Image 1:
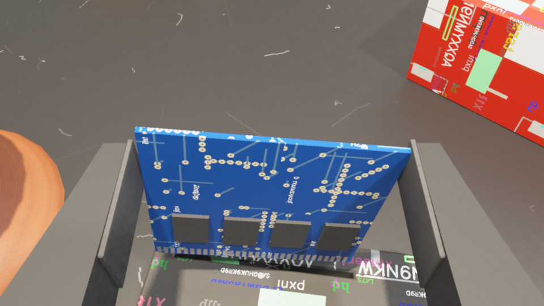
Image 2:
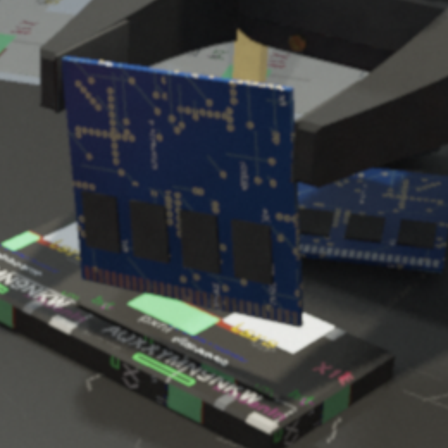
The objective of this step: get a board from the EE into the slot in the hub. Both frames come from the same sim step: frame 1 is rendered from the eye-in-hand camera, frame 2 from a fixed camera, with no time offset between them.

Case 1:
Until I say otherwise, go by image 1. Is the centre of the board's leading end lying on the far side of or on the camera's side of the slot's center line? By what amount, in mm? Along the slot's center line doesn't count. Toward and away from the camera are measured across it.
camera's side, 2.8 mm

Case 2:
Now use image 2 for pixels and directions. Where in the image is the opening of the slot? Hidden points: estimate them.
[171, 348]

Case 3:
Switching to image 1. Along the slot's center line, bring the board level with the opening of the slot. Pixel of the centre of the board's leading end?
[255, 272]

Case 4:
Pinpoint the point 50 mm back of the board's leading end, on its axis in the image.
[273, 159]

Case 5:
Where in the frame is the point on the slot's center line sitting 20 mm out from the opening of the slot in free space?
[261, 234]

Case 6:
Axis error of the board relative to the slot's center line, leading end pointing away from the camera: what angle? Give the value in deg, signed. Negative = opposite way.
1.3

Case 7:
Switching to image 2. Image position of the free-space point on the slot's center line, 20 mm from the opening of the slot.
[174, 275]

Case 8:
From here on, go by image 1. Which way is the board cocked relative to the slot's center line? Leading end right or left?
left

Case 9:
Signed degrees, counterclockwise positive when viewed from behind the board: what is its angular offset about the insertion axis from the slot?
+7.6

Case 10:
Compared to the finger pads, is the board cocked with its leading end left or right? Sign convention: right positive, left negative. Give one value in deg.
-6.7

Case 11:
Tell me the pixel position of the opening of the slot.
[262, 263]

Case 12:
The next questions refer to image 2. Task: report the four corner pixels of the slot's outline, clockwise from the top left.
[76, 305], [82, 302], [275, 395], [269, 399]

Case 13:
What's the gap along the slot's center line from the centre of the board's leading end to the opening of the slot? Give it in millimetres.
12.2 mm

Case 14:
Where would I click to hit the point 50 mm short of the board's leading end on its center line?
[174, 101]

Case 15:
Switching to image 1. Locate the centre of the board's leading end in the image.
[254, 255]

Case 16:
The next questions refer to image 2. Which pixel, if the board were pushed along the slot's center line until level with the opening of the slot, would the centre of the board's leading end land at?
[186, 346]

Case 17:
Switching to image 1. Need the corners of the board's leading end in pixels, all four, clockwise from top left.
[159, 248], [345, 258], [346, 262], [159, 252]

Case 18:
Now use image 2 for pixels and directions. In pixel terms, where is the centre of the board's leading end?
[188, 302]

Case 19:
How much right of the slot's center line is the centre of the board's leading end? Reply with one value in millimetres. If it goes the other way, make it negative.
3.6

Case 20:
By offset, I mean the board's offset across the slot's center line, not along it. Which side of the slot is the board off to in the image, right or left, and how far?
Right, 3.6 mm
